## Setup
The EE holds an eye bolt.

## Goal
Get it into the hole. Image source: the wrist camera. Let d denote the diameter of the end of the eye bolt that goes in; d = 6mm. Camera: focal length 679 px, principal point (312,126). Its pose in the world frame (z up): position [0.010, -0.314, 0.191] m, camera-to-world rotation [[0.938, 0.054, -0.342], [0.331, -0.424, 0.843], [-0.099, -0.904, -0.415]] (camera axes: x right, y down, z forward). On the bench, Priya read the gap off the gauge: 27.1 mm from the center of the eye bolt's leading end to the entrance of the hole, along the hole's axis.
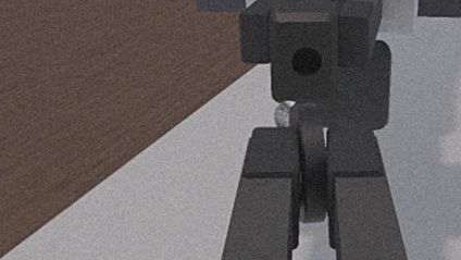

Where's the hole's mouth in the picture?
(306,62)
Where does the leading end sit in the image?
(288,114)
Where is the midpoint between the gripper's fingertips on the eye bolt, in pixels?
(313,162)
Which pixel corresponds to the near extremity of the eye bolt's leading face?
(288,100)
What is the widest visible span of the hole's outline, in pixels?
30 px
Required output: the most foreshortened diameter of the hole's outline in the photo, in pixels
29 px
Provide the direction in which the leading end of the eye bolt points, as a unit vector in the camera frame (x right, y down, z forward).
[-0.17, -0.36, 0.92]
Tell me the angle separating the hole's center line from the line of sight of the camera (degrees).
16 degrees
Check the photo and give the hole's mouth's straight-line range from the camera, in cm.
16.0 cm
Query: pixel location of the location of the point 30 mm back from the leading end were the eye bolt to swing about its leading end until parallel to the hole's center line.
(282,181)
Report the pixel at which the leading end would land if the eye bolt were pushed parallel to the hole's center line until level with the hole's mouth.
(291,73)
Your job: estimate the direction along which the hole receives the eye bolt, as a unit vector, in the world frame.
[-0.34, 0.94, -0.05]
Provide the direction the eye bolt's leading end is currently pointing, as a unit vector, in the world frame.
[-0.49, 0.87, -0.04]
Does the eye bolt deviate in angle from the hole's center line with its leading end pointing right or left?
left
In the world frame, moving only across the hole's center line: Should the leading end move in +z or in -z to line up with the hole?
+z
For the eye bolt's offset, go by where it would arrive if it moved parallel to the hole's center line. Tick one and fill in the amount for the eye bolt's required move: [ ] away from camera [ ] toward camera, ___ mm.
Toward camera, 3.0 mm
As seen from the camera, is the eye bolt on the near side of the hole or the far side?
far
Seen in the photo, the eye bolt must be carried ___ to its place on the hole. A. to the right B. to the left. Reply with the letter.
A
